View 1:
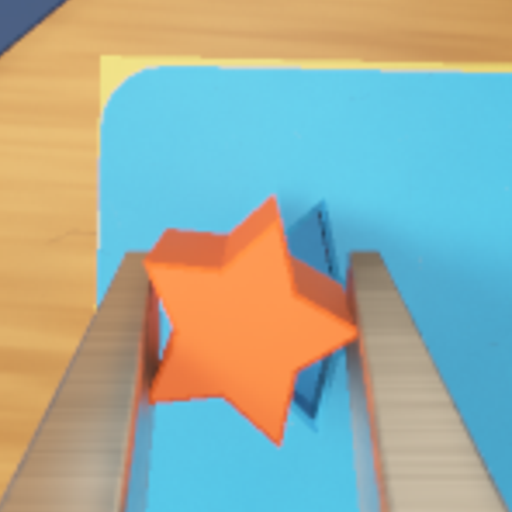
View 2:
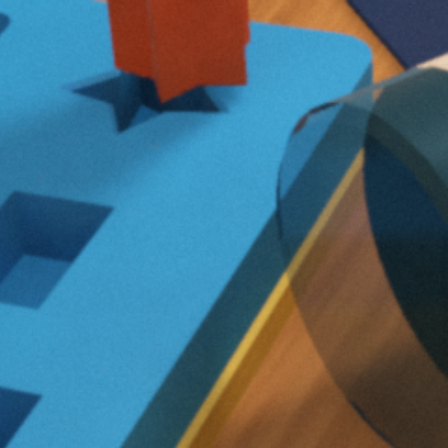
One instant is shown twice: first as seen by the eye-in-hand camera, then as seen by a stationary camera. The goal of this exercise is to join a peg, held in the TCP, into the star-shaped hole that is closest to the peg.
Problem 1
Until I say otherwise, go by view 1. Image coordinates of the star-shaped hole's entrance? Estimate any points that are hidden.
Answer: (283, 316)
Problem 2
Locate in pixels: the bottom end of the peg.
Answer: (244, 283)
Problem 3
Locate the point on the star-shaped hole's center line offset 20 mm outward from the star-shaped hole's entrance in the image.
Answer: (286, 338)
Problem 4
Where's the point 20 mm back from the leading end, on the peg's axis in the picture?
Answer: (243, 302)
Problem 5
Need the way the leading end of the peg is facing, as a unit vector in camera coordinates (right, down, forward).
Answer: [0.00, -0.03, 1.00]
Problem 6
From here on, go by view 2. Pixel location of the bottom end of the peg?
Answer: (189, 67)
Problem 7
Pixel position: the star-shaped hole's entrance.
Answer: (154, 84)
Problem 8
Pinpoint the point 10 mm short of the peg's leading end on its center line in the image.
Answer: (184, 20)
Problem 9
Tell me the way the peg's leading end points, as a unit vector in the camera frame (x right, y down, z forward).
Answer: [0.06, 0.76, 0.64]
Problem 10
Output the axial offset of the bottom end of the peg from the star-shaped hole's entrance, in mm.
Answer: 1 mm
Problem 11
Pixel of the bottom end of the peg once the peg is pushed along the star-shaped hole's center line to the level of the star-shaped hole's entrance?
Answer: (189, 73)
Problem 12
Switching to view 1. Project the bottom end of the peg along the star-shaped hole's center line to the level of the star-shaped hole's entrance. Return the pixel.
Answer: (244, 282)
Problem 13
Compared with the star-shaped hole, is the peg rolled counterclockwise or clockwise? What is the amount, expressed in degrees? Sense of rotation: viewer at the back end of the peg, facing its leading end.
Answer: Counterclockwise, 1 degree
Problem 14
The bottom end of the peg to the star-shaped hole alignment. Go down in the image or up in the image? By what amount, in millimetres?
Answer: Down, 5 mm
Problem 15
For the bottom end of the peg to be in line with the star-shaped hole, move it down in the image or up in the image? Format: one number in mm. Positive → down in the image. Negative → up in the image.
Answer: +5
